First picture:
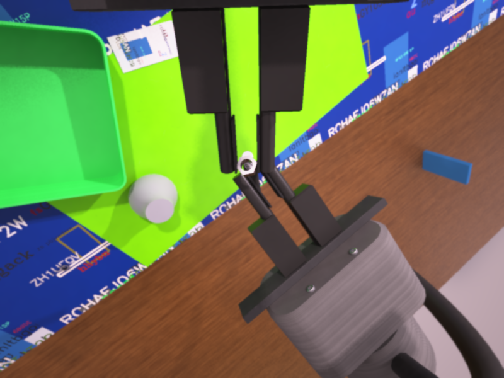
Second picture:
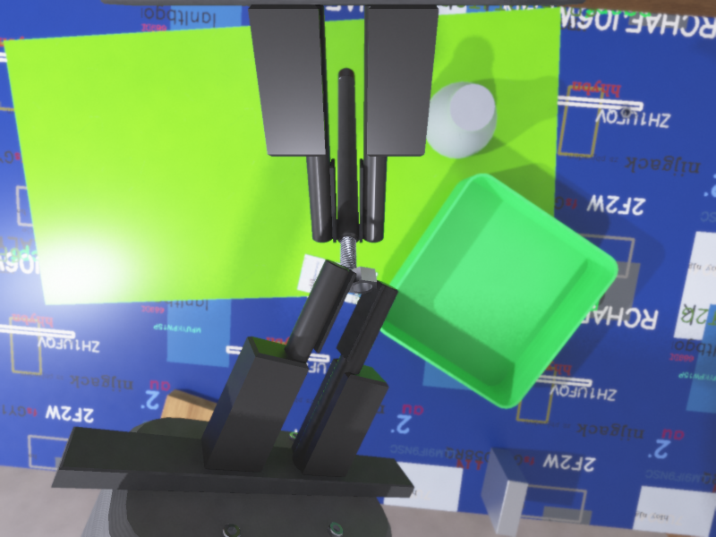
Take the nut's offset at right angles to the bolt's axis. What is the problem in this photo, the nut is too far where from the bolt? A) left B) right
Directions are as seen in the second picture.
B

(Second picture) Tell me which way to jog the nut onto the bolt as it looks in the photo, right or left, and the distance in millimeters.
Left, 4.1 millimeters

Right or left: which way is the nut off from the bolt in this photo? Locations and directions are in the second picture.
It's off to the right.

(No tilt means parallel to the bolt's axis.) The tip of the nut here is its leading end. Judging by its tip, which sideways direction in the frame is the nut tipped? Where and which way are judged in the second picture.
Left

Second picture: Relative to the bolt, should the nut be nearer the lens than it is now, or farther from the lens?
Farther

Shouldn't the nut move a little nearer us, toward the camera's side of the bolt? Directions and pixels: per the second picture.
No
